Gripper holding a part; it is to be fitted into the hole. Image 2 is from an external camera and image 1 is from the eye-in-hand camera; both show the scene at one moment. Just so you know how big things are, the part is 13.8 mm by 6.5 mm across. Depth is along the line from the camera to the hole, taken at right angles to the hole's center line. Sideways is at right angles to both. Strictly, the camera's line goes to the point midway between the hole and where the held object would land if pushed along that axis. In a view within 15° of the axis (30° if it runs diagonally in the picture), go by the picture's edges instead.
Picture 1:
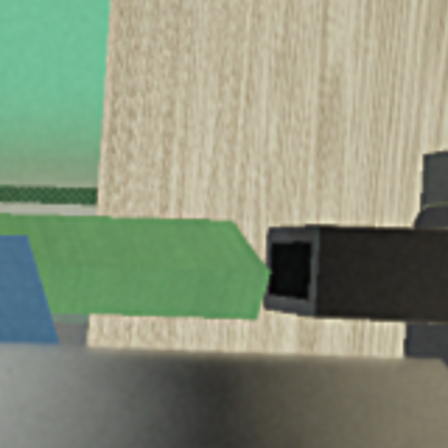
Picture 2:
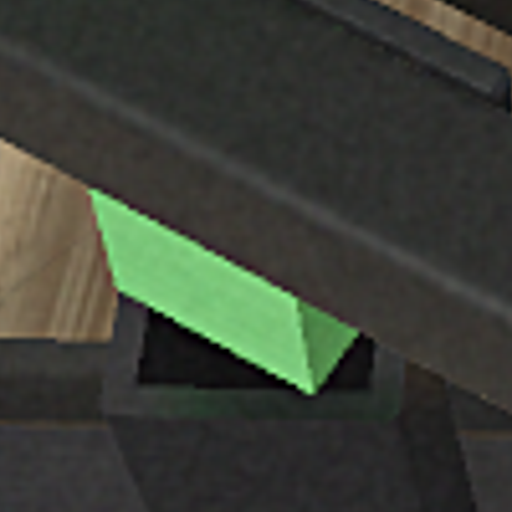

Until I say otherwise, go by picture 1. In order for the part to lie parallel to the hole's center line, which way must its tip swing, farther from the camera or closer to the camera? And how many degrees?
closer, 4°

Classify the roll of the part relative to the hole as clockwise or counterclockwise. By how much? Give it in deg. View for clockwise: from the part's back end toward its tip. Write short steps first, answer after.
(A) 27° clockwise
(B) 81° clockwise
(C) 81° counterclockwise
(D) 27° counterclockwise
Across its tip, its midline runs from (239, 291) to (250, 244)
Matched to the hole, that would run from (243, 294) to (246, 241)
So it's rolled about 27° clockwise
Answer: A

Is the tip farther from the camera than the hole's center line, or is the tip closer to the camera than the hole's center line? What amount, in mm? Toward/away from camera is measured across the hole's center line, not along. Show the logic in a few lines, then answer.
Picture 1: tip at (244, 268), hole at (289, 269)
Picture 2: tip at (246, 298), hole at (259, 338)
Let g be the gap along the axis, d the offset away from picture 1's camera, and s the offset downward in picture 1
s ≈ 0.1 mm
In picture 1 it looks 4.9 mm out along the axis: 0.95 g + 0.32 d = 4.9
In picture 2 it looks 0.0 mm across the axis (right is positive): -0.92 d - 0.4 s = 0.0
Solving: g = 5.2 mm, d = 0.0 mm
Answer: 0.0 mm
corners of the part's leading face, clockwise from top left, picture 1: (232, 219), (270, 271), (257, 320), (222, 265)
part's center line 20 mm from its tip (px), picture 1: (78, 263)
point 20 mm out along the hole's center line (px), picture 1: (119, 262)
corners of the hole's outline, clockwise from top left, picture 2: (152, 285), (382, 290), (369, 391), (134, 386)
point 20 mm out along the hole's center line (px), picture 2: (201, 169)
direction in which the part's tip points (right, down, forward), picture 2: [-0.07, 0.54, 0.84]
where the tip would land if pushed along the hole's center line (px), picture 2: (260, 339)
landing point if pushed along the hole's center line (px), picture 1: (289, 270)

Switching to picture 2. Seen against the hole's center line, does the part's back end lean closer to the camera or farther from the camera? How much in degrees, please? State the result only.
closer, 2°

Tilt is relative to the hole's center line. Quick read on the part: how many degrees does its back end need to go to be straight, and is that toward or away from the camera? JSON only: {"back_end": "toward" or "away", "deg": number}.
{"back_end": "away", "deg": 2}
